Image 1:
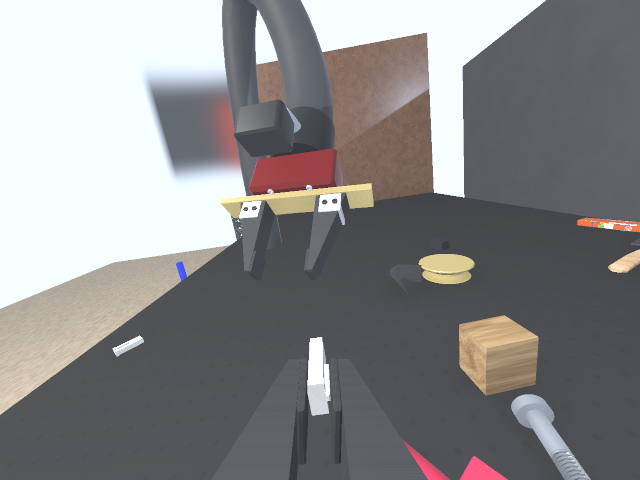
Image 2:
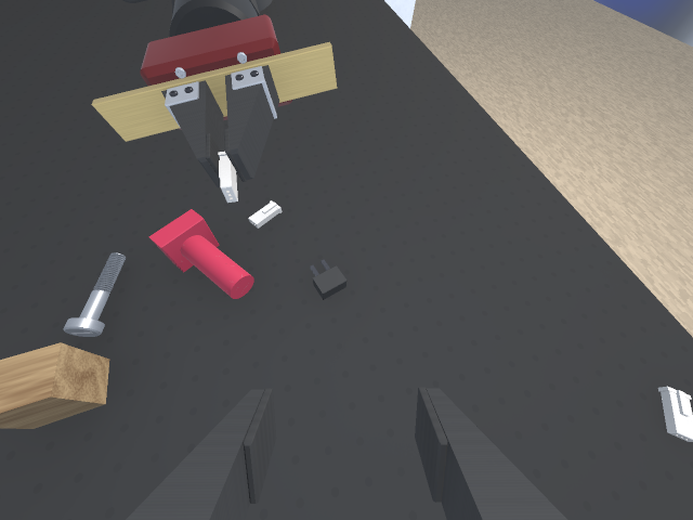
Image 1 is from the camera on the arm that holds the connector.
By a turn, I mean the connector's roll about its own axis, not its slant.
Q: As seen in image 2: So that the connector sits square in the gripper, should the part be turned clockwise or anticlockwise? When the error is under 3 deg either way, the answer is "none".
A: Anticlockwise
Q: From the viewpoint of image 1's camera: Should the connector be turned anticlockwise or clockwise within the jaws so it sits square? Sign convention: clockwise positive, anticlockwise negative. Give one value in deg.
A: 8.7
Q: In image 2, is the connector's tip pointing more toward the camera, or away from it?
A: Toward
